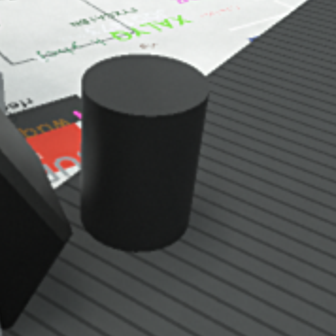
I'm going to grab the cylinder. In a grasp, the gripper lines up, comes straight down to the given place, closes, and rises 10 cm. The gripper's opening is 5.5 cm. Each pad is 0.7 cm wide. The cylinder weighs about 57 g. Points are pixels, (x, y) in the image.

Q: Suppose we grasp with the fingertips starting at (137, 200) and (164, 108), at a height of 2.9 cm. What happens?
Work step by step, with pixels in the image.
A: Way in: clear.
The fingers overlap it by 2.4 cm from their tips.
Width at the pads: 3.8 cm
Once gripped, the pads press on it about 5° from head-on.
Weight: about 57 g
Center of mass: (139, 154), 0.4 cm horizontally from the middle of where it's gripped
The pads can hold that.
Answer: It's held firmly, and lifts cleanly.
